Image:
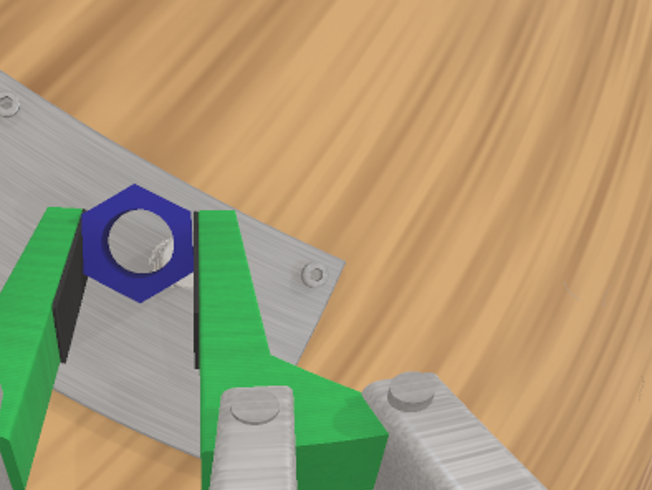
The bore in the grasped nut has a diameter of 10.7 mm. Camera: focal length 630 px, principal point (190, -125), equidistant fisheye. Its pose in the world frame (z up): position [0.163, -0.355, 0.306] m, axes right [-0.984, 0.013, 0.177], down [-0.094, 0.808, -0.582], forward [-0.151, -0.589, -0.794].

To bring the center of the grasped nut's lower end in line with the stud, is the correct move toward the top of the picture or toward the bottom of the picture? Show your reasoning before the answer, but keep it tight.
Leading end at (142, 241), stud at (189, 261)
Gap along the axis ≈ 4.8 mm
Pushed straight on, it lands at (138, 242)
Its miss has a component of 17.4 px toward the top of the picture
Scale that way ≈ 5.71 px/mm
Offset = 17.4 / 5.71 = 3.0 mm
Answer: Down
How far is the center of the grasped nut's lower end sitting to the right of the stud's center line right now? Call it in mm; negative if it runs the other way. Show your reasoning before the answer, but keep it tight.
Leading end at (142, 241), stud at (189, 261)
Gap along the axis ≈ 4.8 mm
Pushed straight on, it lands at (138, 242)
Its miss has a component of 51.0 px to the left
Scale that way ≈ 6.01 px/mm
Offset = 51.0 / 6.01 = 8.5 mm
Answer: -8.5
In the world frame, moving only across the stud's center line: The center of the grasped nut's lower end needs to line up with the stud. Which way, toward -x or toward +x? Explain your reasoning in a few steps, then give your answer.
Move to the right ≈ 8.5 mm, along [-1.00, 0.01, 0.00]
Move toward the bottom of the picture ≈ 3.0 mm, along [0.01, 1.00, 0.00]
x: 8.5 × -1.0 + 3.0 × 0.01 = -8.5 mm
Answer: -x
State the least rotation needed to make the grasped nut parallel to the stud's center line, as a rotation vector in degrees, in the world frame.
[5, -11, 0]
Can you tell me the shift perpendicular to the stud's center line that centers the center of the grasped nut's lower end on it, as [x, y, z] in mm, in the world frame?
[-8.5, 3.2, 0.0]
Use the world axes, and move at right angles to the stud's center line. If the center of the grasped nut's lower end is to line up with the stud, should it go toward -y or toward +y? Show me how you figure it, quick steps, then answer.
Move to the right ≈ 8.5 mm, along [-1.00, 0.01, 0.00]
Move toward the bottom of the picture ≈ 3.0 mm, along [0.01, 1.00, 0.00]
y: 8.5 × 0.01 + 3.0 × 1.0 = 3.1 mm
Answer: +y
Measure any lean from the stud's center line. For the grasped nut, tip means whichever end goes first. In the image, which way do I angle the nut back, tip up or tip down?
Tip down
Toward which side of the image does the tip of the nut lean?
Right
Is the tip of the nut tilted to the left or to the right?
The tip is tilted to the right.
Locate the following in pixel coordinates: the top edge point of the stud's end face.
(189, 234)
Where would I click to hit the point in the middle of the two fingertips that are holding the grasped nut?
(141, 237)
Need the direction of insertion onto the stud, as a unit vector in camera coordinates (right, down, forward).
[-0.18, 0.58, 0.79]
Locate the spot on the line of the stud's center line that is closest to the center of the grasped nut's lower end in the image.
(195, 260)
